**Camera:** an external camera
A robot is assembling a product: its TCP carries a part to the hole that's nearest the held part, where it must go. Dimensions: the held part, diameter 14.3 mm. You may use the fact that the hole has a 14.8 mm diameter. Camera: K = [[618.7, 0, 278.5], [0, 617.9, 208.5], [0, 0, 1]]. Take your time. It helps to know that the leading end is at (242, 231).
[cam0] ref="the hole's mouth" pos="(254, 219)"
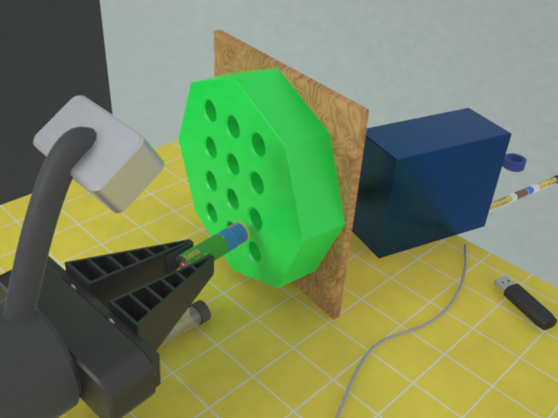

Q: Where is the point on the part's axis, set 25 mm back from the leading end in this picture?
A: (214, 247)
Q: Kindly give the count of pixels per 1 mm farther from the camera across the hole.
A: 0.7
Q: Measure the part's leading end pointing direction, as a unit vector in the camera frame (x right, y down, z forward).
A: [0.67, -0.40, 0.63]
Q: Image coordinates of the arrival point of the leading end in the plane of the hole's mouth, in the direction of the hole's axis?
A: (252, 227)
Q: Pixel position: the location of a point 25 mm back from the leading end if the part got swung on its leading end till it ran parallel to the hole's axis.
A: (209, 243)
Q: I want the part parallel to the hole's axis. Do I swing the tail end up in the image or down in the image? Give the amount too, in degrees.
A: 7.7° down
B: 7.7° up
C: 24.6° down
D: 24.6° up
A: B
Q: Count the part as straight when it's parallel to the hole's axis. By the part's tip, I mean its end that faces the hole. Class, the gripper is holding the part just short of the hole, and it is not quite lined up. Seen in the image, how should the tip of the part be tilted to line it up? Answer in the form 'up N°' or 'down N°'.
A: down 7.7°
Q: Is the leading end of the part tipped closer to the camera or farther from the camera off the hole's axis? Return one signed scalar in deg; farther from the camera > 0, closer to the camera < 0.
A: 8.3
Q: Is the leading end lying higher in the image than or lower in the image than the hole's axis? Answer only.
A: lower
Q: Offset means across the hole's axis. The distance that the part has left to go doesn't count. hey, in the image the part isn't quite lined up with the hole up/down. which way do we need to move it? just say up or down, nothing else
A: up
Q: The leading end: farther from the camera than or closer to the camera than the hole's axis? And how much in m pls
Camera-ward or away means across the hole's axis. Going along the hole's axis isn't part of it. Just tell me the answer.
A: 0.006 m farther
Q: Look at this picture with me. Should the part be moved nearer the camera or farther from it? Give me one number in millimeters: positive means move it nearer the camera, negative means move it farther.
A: +6 mm
